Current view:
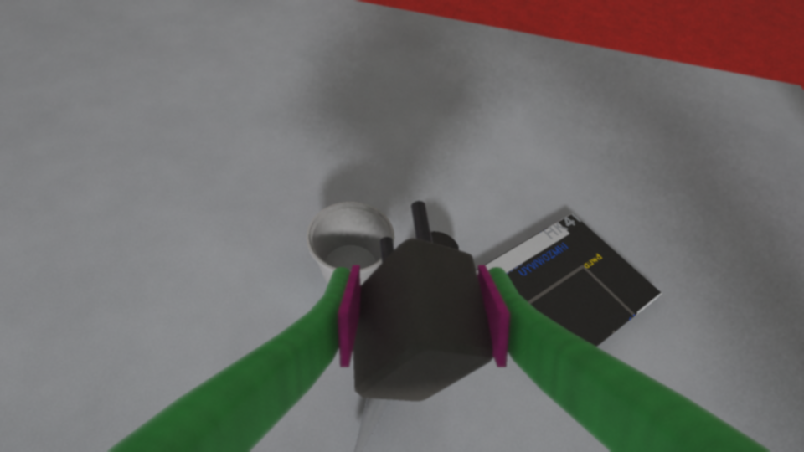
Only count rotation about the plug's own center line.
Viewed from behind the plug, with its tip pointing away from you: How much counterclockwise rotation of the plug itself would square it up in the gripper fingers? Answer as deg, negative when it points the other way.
31.1
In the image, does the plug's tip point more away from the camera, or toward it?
away
